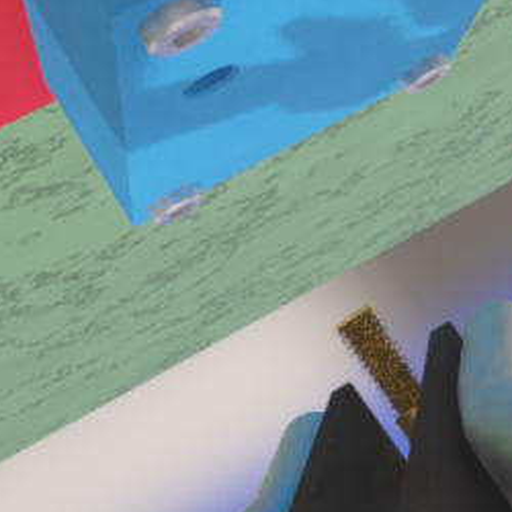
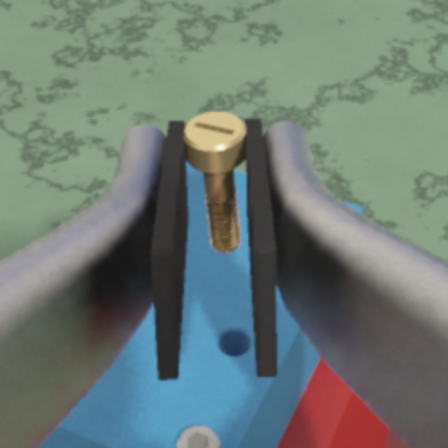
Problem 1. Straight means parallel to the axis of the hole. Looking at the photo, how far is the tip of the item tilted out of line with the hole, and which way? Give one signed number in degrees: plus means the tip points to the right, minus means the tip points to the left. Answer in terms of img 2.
3°
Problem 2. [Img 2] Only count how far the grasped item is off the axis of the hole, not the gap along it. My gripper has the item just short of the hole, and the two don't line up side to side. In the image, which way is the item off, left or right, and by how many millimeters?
Left, 1.0 mm
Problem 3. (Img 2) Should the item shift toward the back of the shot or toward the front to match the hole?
Toward the back
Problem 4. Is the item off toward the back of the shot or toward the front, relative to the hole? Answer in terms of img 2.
Toward the front
